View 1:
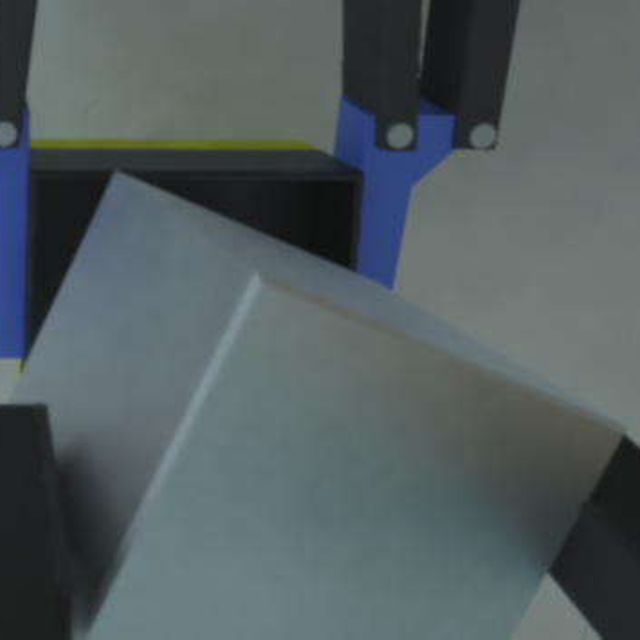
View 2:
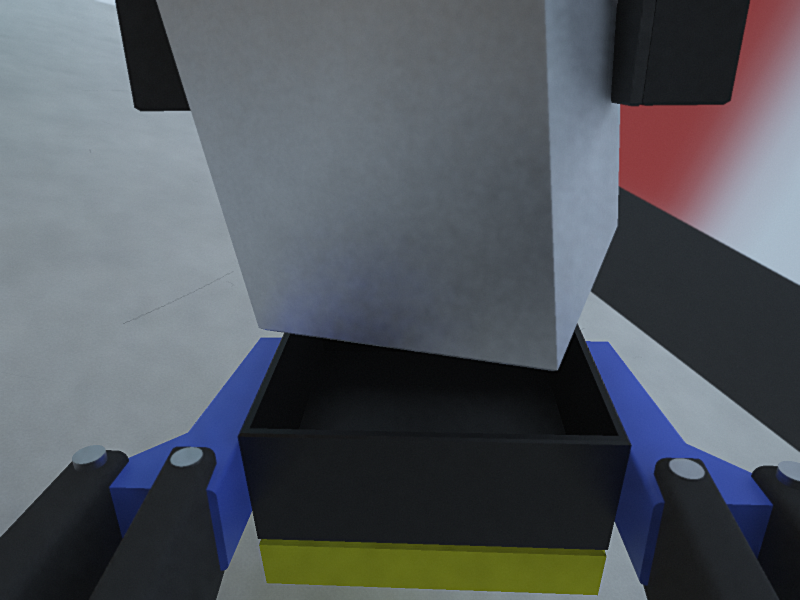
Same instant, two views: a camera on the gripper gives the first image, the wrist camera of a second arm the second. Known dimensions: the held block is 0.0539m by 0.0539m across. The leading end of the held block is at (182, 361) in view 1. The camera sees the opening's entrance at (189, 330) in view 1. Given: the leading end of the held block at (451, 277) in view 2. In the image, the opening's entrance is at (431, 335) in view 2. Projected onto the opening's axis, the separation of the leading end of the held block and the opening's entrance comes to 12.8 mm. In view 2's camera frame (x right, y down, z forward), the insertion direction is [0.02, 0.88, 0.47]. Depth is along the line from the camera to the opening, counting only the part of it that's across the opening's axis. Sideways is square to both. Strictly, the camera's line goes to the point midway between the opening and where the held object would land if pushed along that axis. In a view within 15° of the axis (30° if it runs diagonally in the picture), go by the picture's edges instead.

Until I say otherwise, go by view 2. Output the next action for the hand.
Tilt the held block's back end 8° right, pivoting on its leading end. Twist it 24° counterclockwise, as seen from its back end. Move the held block 3.8 mm left. Then slide it straight in.
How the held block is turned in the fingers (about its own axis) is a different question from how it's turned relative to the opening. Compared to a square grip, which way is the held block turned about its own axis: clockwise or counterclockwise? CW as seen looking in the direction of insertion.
clockwise
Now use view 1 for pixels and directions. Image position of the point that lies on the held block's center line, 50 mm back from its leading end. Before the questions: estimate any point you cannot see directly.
(310, 504)
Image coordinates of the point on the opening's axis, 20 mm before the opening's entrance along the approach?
(214, 370)
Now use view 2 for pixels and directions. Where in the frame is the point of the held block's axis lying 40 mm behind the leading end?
(424, 60)
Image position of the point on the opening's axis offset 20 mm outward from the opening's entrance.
(432, 245)
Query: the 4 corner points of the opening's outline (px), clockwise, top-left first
(316, 273), (550, 274), (618, 436), (249, 428)
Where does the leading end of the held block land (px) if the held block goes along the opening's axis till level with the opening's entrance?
(450, 332)
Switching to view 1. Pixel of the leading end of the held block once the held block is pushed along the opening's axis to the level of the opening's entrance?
(169, 336)
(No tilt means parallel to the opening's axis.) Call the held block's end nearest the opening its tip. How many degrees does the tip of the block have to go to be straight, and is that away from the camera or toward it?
4°, away from the camera
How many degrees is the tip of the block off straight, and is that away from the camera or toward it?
4°, toward the camera
